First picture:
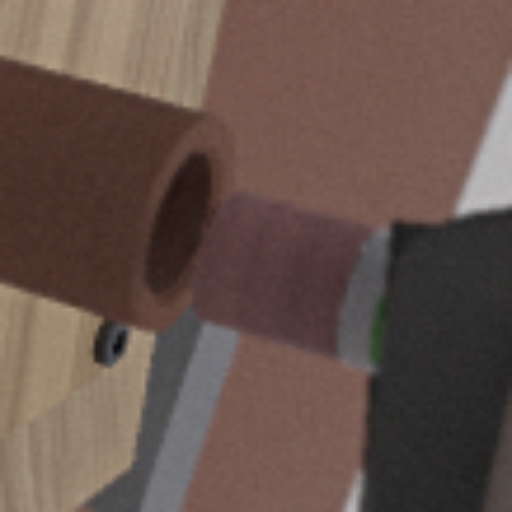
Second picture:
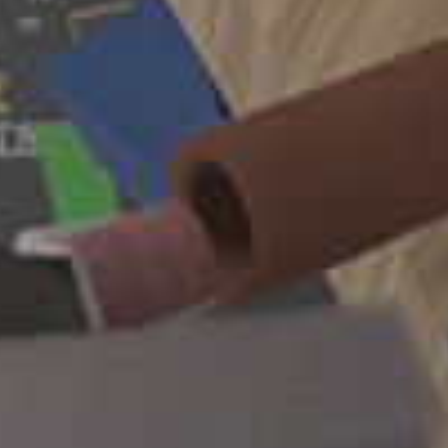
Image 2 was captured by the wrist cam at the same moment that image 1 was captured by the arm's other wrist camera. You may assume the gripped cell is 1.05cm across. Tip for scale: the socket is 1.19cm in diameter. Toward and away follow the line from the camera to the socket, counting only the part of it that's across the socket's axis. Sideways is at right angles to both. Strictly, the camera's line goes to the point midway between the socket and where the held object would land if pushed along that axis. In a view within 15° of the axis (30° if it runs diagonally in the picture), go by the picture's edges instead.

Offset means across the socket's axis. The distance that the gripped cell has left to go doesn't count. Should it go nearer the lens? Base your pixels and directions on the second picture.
No
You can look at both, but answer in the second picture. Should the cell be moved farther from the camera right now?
Yes
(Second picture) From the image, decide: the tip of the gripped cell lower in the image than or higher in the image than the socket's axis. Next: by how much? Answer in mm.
lower, 2 mm
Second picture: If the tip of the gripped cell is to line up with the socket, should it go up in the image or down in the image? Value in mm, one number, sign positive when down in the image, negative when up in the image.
-2
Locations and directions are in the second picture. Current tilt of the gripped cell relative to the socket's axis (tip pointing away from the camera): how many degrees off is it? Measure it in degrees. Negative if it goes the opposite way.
-2
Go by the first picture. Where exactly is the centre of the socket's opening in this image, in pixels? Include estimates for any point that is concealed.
(185, 225)
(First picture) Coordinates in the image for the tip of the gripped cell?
(219, 255)
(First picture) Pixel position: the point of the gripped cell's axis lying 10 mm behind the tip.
(340, 289)
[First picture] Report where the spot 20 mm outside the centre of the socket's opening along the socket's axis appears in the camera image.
(424, 300)
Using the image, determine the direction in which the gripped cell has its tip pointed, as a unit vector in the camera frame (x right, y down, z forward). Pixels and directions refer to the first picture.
[-0.95, -0.29, 0.10]
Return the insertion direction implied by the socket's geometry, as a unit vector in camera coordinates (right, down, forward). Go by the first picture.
[-0.95, -0.31, 0.07]
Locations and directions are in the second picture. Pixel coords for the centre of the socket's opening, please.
(215, 220)
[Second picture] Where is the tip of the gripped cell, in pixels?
(191, 249)
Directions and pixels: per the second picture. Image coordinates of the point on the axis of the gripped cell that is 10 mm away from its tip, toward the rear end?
(95, 287)
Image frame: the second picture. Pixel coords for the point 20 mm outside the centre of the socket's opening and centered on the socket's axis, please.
(23, 287)
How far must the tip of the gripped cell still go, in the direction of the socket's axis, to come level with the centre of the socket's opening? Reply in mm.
4 mm
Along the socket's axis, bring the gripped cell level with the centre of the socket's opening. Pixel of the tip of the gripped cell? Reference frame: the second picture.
(228, 235)
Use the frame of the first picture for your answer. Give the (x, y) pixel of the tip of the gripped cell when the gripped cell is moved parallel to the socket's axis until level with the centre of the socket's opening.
(172, 240)
